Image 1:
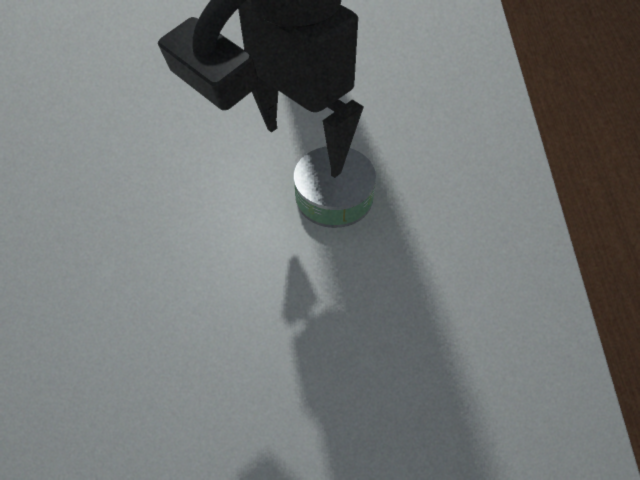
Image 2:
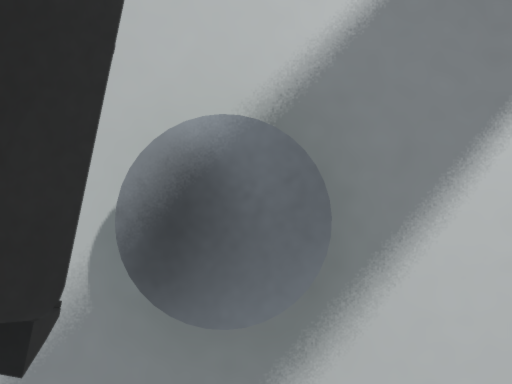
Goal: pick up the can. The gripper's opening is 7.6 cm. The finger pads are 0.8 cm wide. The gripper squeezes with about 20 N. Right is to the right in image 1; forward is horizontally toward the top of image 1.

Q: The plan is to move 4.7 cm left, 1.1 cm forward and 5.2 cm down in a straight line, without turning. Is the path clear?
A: Yes
